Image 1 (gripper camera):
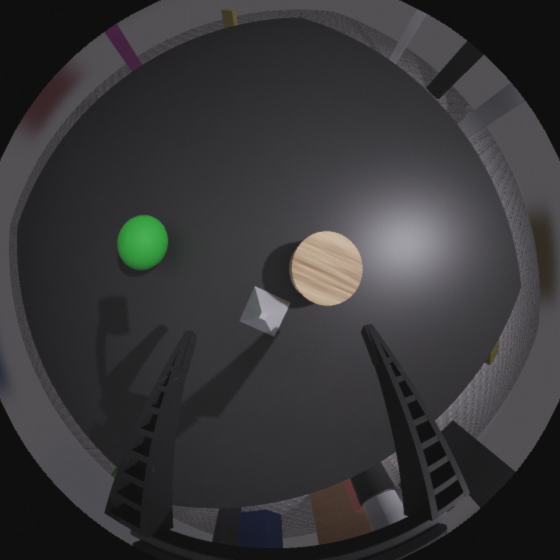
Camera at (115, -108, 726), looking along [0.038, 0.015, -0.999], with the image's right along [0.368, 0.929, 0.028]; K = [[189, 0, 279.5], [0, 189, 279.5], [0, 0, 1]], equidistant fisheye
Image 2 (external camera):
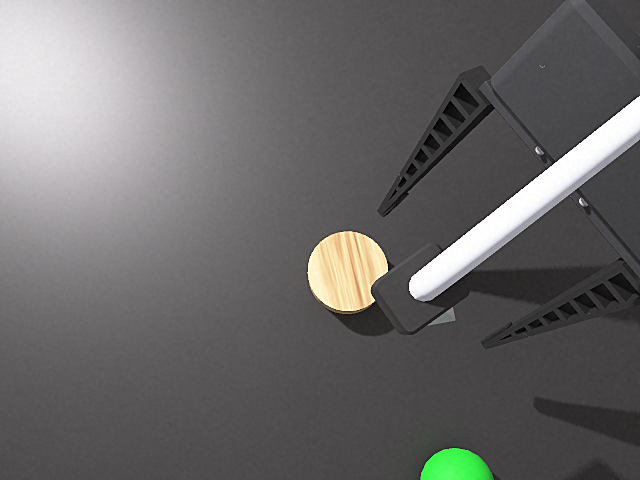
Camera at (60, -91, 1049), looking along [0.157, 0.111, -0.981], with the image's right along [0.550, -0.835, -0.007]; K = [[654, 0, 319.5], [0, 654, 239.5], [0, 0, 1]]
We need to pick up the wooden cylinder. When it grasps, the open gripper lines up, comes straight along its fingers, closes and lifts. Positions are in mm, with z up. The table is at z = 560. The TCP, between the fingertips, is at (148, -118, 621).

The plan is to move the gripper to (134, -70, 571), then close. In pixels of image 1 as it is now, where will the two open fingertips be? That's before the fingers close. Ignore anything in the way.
(264, 280) and (376, 277)

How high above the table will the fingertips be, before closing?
11 mm

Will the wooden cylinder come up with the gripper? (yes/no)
yes
